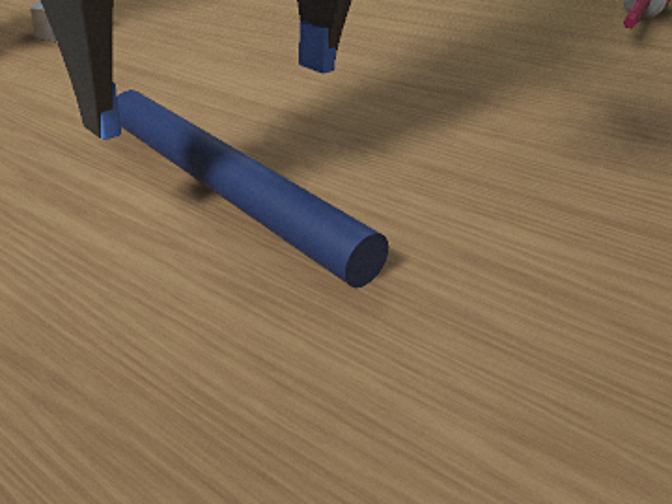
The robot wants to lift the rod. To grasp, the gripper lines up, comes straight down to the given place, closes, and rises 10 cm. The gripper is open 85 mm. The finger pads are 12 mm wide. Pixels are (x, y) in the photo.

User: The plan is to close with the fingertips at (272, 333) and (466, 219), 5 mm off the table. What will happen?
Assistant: It's held firmly, and lifts cleanly.
